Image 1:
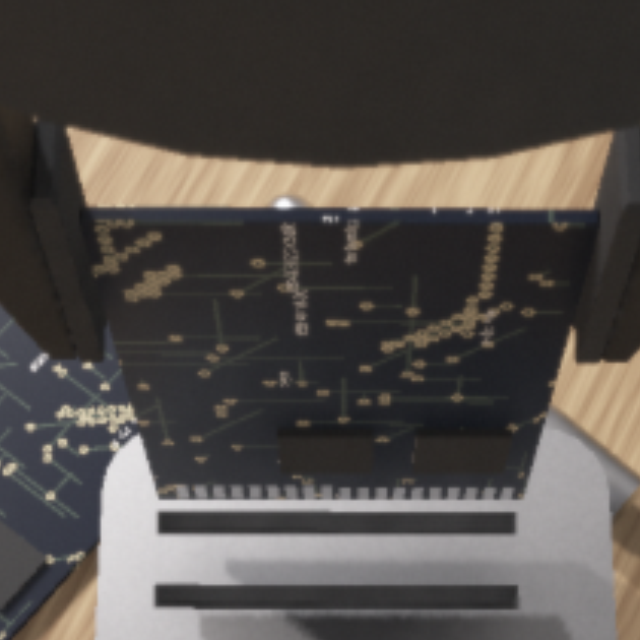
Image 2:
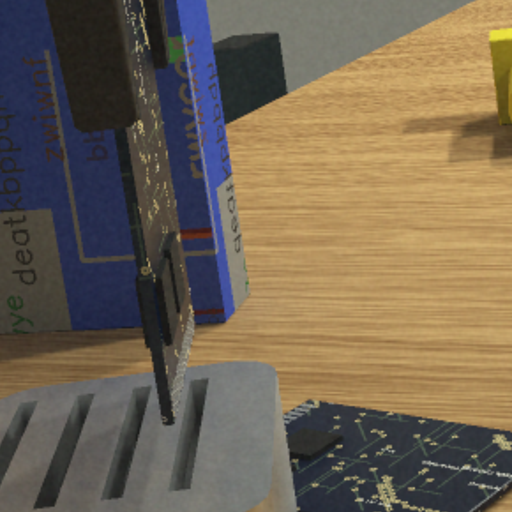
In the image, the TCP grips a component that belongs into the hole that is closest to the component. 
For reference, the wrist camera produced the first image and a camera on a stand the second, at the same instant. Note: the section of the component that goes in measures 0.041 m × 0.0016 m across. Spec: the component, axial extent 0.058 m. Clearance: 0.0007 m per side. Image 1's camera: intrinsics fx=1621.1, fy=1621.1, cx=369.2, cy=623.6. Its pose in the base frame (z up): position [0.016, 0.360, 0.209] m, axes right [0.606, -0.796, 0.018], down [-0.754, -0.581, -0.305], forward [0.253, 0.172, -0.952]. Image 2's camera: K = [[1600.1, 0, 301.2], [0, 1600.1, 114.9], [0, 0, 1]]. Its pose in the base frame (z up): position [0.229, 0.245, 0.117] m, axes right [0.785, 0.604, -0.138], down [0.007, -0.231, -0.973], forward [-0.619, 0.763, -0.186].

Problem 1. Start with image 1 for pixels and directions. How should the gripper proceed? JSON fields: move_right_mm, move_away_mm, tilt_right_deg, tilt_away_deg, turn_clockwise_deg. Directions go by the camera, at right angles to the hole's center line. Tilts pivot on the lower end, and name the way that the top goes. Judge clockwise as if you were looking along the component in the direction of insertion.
{"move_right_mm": -0.4, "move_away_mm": 0.0, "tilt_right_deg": 0, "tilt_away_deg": 0, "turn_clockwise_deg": 0}
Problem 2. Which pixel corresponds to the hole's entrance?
(337, 523)
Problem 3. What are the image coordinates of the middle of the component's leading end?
(340, 493)
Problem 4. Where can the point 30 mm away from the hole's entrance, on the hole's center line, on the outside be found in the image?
(336, 413)
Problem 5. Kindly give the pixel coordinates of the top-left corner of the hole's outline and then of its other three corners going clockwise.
(157, 510), (516, 511), (516, 535), (156, 534)
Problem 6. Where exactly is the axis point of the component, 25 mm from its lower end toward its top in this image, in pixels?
(340, 396)
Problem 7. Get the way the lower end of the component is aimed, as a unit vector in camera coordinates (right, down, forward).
[-0.02, 0.30, 0.95]
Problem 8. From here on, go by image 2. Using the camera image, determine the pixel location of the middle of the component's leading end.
(180, 372)
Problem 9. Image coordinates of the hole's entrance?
(190, 429)
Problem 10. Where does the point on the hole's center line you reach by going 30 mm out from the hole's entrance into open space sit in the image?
(158, 233)
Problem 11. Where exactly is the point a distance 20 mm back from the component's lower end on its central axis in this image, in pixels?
(159, 240)
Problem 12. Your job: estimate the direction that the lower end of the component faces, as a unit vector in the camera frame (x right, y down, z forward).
[0.14, 0.97, 0.18]
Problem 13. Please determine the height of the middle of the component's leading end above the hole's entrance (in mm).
9.0
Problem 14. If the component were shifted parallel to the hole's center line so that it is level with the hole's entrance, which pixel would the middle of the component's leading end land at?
(190, 431)
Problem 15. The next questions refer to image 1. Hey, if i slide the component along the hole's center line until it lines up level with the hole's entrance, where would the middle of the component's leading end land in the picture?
(340, 523)
